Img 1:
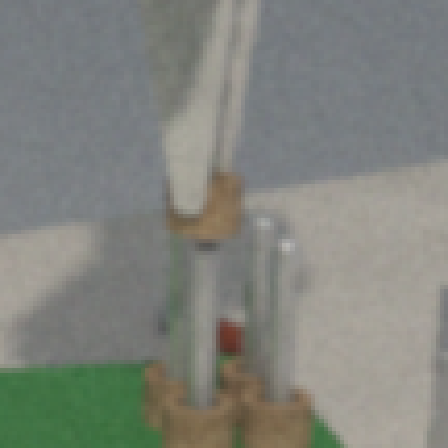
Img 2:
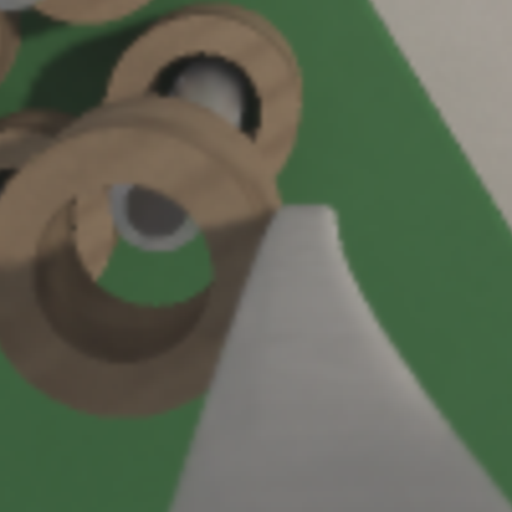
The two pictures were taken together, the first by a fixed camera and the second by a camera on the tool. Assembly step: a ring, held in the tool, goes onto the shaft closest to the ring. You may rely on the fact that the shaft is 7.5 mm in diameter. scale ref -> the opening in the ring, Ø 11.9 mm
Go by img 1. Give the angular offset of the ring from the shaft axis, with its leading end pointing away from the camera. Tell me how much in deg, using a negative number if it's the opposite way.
-3
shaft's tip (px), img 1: [205, 242]
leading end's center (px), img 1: [203, 230]
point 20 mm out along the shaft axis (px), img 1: [208, 164]
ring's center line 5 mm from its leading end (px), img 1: [203, 210]
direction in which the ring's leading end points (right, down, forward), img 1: [-0.06, 0.94, 0.32]
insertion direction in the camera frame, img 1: [-0.05, 0.93, 0.37]
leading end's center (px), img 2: [153, 224]
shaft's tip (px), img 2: [157, 206]
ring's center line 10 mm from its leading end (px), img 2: [131, 259]
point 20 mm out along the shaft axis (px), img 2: [124, 273]
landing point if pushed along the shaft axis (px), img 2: [157, 215]
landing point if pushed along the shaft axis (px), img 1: [202, 242]
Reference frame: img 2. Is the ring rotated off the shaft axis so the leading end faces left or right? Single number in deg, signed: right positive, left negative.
3
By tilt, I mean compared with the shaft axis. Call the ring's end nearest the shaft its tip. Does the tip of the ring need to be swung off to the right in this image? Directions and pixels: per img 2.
No.
